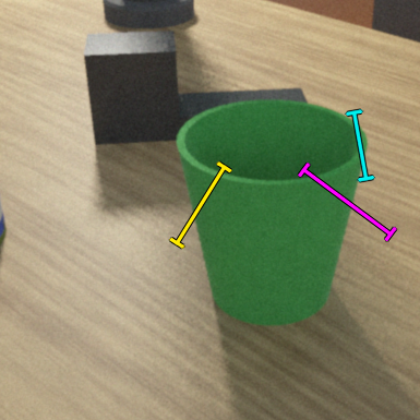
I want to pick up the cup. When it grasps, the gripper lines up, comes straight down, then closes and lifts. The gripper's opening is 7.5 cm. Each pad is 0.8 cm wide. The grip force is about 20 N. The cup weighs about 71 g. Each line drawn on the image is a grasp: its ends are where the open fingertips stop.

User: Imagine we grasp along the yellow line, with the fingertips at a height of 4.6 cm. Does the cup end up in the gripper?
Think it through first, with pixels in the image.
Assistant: Open fingertips: (177, 243) and (224, 167)
Way in: clear.
The fingers overlap it by 3.9 cm from their tips.
They meet a corner or a slope.
That's too steep for friction to hold.
Answer: No.
